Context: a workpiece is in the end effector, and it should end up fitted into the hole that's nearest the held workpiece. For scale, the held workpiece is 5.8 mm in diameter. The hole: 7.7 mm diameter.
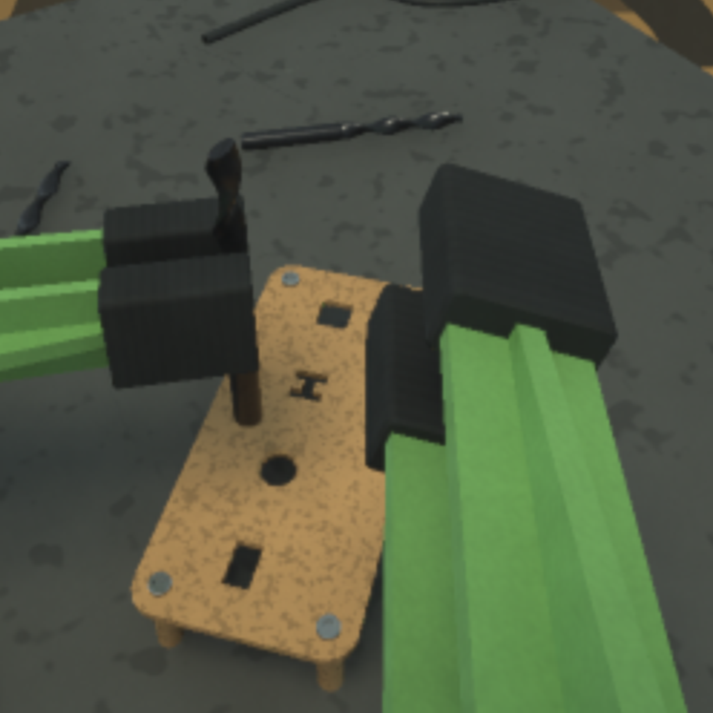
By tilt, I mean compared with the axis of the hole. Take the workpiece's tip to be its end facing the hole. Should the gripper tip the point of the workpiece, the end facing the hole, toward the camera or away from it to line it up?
Toward the camera

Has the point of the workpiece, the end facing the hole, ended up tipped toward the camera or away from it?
Away from it

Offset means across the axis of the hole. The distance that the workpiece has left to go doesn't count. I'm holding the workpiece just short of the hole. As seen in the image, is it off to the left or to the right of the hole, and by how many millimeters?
To the left, 5.0 mm
